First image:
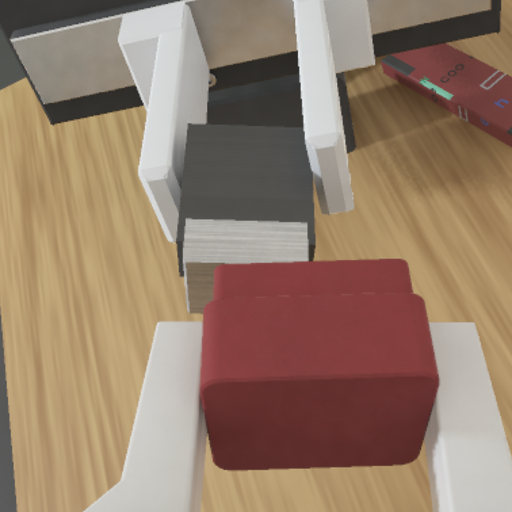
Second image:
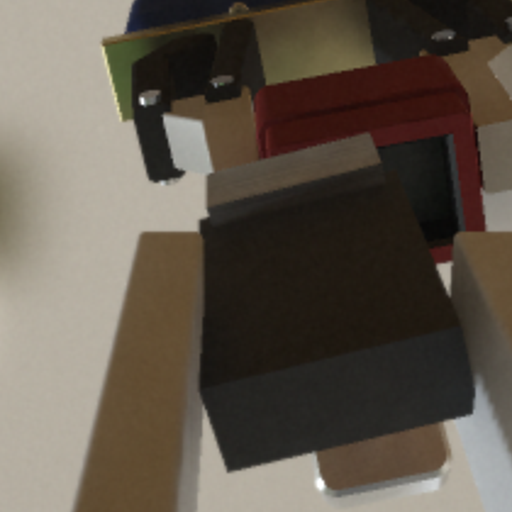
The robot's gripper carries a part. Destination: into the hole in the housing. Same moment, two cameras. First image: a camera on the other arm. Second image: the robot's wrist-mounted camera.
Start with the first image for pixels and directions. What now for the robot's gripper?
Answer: Swing the part's tail end 2° away from the viewer, pivoting on its tip. Turn it 4° clockwise, as seen from its tail end. Shift the part 12.0 mm to the right and 8.4 mm toward the viewer. Then push it straight in.

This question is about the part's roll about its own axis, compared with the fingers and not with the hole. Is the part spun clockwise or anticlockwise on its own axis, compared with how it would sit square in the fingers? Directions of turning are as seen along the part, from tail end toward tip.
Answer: anticlockwise
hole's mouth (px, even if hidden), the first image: [309, 308]
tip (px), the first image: [245, 290]
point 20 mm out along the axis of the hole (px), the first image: [304, 228]
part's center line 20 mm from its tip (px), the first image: [247, 215]
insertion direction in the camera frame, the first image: [0.03, 0.79, -0.61]
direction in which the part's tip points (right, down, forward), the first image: [0.00, 0.82, -0.58]
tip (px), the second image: [301, 203]
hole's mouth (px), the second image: [380, 203]
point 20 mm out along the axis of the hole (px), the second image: [401, 269]
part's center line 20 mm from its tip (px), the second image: [317, 281]
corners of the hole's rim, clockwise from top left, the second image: [296, 166], [448, 138], [461, 238], [315, 264]
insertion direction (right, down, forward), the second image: [-0.01, -0.33, 0.95]
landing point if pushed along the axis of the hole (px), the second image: [296, 168]
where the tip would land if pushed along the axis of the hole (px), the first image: [244, 338]

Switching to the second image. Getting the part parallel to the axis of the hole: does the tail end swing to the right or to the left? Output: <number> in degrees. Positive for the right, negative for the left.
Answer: -1

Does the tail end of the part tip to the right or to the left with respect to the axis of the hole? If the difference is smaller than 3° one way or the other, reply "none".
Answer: none
